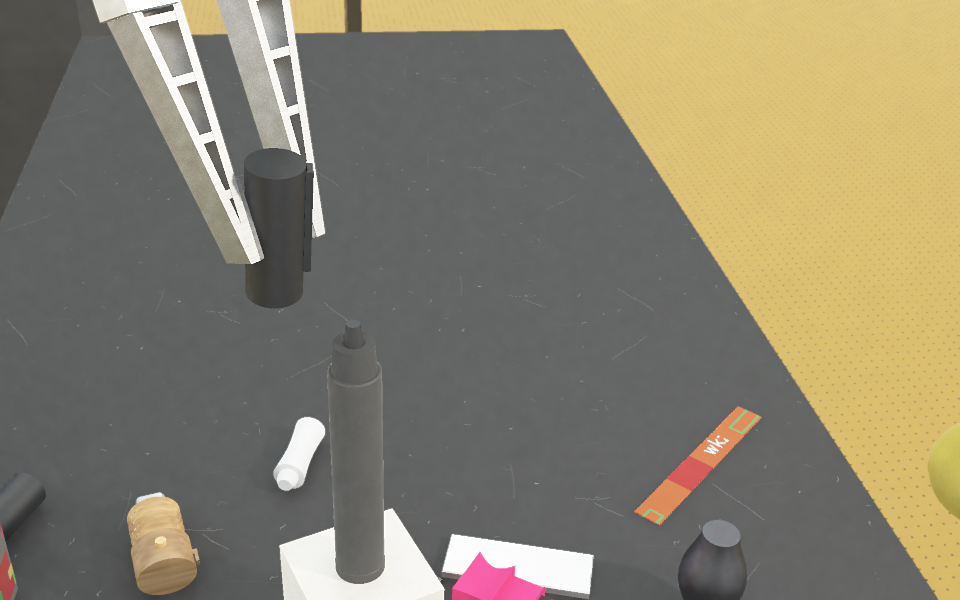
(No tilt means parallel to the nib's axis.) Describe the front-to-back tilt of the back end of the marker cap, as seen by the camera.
Leaning toward the camera
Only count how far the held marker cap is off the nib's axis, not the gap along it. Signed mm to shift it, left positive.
-26 mm
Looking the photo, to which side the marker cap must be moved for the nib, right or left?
Right
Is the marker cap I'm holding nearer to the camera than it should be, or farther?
It's farther than it should be.
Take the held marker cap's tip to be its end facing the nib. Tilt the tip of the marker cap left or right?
Right
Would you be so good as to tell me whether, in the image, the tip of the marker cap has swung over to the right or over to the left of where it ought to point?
It has swung 4° over to the left.
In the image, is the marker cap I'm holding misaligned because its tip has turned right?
No
